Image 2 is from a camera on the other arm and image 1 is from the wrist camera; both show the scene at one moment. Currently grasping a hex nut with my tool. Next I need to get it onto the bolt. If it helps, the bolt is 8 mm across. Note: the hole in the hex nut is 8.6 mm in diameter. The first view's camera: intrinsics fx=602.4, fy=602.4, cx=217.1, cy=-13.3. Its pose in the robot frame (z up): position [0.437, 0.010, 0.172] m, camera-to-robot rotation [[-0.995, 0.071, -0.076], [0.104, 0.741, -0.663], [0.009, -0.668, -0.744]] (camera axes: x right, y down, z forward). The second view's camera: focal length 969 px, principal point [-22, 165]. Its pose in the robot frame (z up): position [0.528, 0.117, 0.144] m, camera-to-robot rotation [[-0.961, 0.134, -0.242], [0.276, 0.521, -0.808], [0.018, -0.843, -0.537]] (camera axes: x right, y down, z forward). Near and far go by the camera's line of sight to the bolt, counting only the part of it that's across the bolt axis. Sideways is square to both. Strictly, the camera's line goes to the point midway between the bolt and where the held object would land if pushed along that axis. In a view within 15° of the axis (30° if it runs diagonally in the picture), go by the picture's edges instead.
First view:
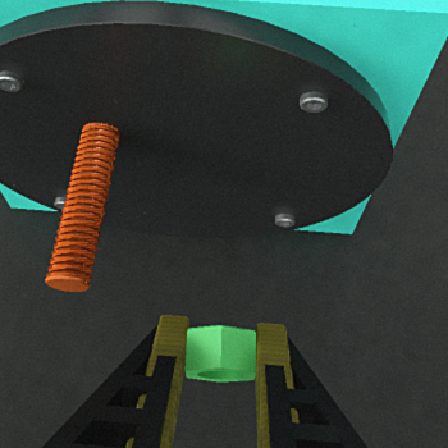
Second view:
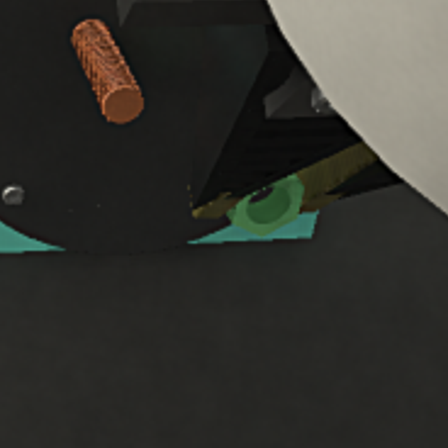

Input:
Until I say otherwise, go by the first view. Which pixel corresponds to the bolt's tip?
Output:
[67, 285]
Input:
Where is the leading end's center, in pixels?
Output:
[221, 333]
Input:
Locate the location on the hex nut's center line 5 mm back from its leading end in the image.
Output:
[220, 364]
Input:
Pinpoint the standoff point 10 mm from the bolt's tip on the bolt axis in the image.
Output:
[52, 351]
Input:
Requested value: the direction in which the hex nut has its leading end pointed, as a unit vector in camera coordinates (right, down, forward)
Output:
[0.03, -0.75, 0.66]
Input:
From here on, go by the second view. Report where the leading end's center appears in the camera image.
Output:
[254, 185]
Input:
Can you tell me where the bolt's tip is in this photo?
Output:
[123, 105]
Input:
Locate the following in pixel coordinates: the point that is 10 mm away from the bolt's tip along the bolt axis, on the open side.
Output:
[136, 133]
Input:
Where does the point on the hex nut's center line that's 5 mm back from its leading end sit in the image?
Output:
[264, 200]
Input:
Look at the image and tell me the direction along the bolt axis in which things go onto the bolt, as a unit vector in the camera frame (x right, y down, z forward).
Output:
[-0.10, -0.54, 0.84]
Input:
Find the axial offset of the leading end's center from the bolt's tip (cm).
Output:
0.2
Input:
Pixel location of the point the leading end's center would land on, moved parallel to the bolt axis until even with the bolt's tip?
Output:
[251, 180]
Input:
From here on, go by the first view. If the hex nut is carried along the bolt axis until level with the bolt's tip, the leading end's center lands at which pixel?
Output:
[221, 324]
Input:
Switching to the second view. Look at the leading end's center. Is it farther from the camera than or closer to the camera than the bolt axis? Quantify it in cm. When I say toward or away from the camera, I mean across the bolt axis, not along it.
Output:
2.9 cm farther
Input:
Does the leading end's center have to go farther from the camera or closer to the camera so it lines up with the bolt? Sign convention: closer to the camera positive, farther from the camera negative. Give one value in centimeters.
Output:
2.9
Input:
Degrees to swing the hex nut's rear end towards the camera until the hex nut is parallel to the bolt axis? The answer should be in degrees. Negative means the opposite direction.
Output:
2
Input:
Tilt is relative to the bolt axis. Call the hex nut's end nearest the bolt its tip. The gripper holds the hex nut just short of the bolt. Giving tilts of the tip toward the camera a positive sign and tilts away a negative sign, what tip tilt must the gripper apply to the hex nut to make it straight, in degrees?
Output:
-2°
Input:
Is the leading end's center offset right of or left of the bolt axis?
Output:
right
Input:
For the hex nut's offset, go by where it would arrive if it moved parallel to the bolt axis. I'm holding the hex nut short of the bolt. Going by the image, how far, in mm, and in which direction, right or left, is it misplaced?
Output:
14 mm, right
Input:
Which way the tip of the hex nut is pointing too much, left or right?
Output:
It points too much to the left.
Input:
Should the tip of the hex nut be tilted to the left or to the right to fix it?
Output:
The tip should be tilted to the right.
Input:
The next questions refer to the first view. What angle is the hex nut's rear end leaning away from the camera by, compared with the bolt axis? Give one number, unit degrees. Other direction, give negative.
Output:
0
